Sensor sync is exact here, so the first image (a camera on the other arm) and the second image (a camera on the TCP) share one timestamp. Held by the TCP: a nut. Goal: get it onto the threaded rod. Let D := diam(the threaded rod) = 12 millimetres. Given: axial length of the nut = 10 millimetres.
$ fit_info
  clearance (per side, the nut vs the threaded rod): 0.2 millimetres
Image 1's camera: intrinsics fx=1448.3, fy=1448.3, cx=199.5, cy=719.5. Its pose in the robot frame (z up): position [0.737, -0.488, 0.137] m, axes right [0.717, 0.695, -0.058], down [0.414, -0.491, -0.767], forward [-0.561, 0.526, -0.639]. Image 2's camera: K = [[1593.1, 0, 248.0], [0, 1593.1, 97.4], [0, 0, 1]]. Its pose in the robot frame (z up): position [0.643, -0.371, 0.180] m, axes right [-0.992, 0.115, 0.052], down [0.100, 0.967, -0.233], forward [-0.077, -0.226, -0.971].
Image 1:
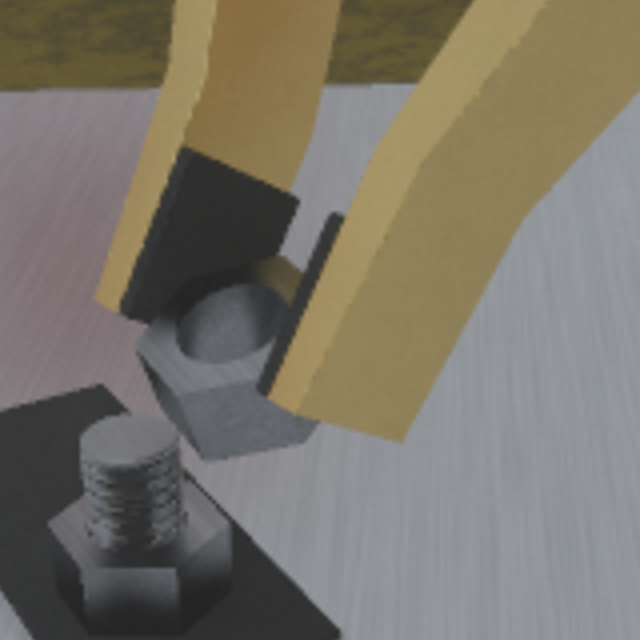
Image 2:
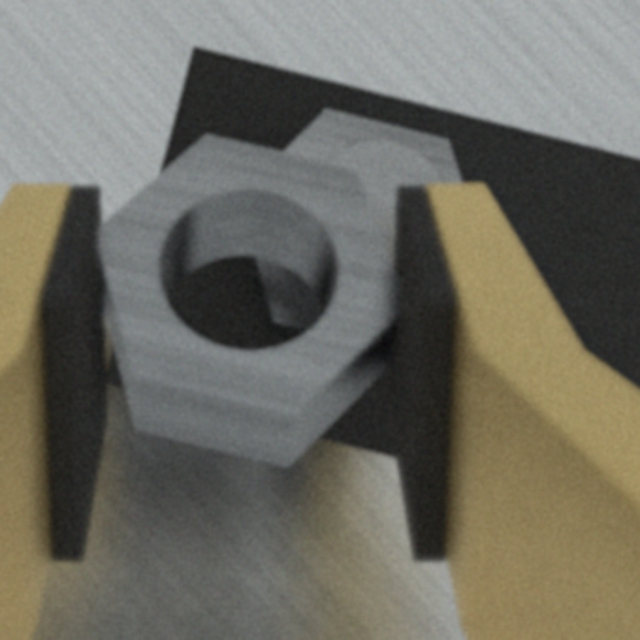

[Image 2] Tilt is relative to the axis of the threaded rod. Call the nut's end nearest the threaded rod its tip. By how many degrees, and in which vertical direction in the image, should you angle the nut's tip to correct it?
19.4° up

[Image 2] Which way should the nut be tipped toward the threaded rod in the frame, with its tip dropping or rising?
rising

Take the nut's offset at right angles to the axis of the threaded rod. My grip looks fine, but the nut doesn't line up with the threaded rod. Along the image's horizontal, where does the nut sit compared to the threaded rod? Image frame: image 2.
To the left of it.

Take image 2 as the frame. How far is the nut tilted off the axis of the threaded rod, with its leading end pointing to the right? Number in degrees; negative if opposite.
0.9

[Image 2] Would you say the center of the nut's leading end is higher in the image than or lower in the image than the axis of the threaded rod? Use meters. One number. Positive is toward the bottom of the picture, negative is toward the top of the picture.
0.0102

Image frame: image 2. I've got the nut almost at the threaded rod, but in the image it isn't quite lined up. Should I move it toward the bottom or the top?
top
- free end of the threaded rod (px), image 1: [129, 436]
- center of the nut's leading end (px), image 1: [257, 394]
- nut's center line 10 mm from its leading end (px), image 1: [232, 324]
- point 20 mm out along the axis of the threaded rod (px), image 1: [112, 268]
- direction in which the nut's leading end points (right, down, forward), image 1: [0.30, 0.57, 0.76]
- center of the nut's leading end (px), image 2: [244, 329]
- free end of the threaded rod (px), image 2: [380, 206]
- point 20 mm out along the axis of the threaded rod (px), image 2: [420, 157]
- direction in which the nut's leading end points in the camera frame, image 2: [-0.03, 0.54, 0.84]
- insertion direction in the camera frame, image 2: [-0.05, 0.23, 0.97]
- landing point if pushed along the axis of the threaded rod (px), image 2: [240, 336]
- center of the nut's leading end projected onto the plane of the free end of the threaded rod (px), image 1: [259, 438]

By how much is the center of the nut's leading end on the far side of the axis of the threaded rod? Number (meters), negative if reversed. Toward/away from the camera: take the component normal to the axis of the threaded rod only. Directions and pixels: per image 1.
-0.0027

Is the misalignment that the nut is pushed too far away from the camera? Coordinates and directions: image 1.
No
